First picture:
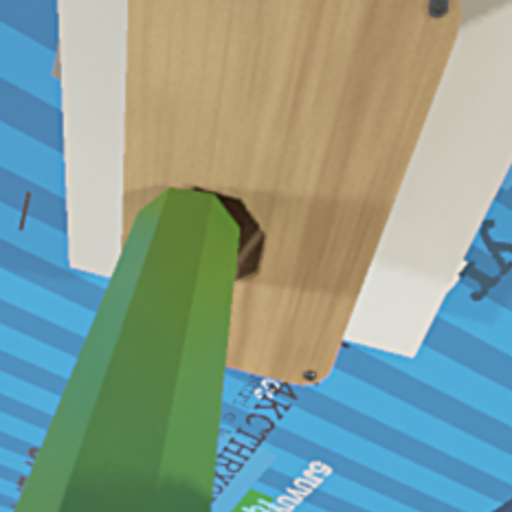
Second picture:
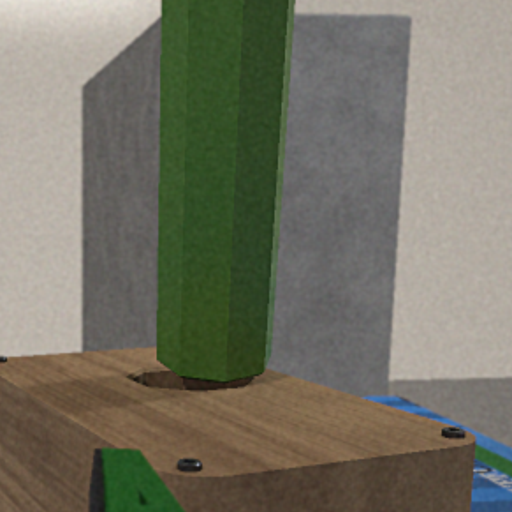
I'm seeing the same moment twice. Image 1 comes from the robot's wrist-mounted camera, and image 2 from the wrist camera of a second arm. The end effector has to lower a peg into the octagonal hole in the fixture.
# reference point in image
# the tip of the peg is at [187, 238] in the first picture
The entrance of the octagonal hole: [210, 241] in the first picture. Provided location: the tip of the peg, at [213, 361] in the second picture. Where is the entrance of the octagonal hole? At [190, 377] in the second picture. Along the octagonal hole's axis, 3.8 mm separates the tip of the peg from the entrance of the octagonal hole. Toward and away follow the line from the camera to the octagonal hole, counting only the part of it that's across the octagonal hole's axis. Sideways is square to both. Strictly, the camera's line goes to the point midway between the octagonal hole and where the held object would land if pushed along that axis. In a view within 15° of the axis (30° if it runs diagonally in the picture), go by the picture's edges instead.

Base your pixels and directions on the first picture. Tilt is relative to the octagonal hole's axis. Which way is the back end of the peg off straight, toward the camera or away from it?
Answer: Toward the camera, by 13°.
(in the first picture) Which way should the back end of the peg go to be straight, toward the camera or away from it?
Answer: Away from the camera, by 13°.
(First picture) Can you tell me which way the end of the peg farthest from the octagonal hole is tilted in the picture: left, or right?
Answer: Right
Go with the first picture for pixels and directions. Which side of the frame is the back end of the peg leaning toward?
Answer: Right
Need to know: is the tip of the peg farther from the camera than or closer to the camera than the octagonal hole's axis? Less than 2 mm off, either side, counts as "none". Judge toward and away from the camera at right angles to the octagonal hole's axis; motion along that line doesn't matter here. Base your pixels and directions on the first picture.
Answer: none
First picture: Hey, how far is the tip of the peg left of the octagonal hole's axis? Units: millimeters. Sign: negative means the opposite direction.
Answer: +5
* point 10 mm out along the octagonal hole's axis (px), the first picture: [201, 264]
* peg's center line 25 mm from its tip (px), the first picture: [177, 283]
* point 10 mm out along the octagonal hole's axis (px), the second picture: [191, 335]
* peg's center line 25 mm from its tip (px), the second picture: [217, 259]
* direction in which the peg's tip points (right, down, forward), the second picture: [0.03, 0.92, 0.39]
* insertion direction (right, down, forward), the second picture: [0.00, 0.98, 0.17]
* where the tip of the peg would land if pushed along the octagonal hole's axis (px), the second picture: [213, 377]
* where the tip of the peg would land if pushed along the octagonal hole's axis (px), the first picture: [191, 230]
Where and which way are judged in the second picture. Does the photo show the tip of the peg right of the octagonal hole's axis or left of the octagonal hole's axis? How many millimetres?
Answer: 5 mm right
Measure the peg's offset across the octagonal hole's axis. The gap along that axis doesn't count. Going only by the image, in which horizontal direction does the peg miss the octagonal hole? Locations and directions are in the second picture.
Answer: Rightward
